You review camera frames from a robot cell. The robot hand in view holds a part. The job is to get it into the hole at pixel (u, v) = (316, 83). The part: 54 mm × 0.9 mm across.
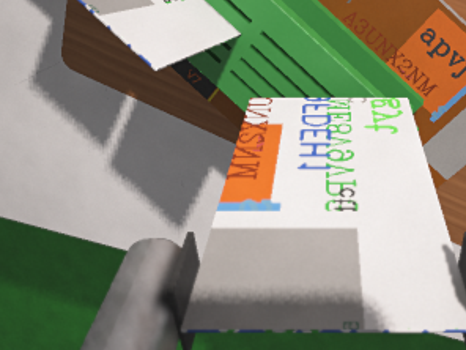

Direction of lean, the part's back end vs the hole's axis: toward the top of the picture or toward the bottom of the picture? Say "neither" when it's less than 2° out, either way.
Down
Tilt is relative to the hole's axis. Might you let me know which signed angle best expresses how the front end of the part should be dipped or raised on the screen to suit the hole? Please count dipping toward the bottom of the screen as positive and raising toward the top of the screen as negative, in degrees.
+11°
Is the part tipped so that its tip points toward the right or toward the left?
Its tip points toward the left.
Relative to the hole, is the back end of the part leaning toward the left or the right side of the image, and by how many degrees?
Toward the right side, 14 degrees
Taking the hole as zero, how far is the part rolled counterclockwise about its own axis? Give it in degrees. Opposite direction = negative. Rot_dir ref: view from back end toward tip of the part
39
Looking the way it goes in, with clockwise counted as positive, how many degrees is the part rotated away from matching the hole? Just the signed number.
-39
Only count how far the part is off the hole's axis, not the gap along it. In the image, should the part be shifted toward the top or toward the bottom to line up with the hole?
Toward the top
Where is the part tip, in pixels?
(329, 98)
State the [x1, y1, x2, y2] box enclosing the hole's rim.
[260, 31, 372, 135]
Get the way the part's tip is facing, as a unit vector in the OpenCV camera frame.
[0.00, -0.50, 0.86]
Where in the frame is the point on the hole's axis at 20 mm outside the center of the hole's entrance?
(300, 100)
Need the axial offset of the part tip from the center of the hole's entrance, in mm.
8
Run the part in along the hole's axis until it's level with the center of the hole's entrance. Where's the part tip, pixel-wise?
(334, 91)
